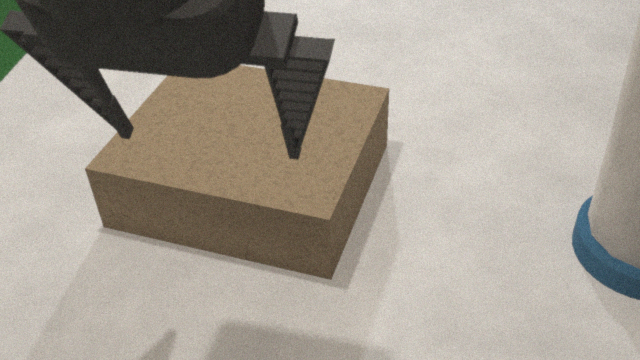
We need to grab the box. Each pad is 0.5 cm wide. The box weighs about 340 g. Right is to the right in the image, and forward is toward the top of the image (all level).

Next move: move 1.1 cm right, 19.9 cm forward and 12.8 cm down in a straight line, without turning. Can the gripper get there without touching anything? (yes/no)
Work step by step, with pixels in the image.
Path of the gripper's tip: [209, 143] to [270, 116]
Height above the table: 13.3 cm to 0.5 cm
After 14.4 cm, a finger hits the box at [316, 135].
Answer: no
